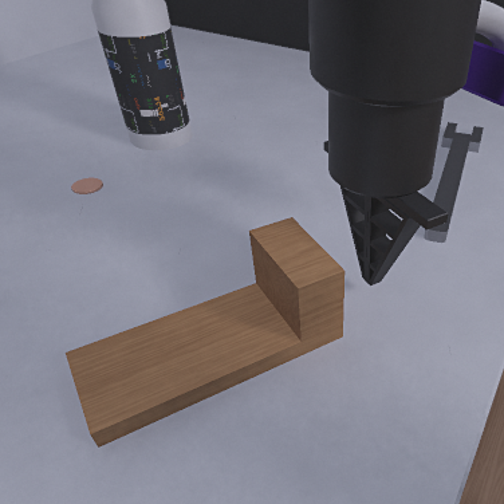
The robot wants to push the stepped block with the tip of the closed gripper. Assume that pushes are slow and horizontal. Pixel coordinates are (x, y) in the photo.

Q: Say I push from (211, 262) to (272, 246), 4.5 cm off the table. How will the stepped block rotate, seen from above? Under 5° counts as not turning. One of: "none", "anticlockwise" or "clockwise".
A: clockwise
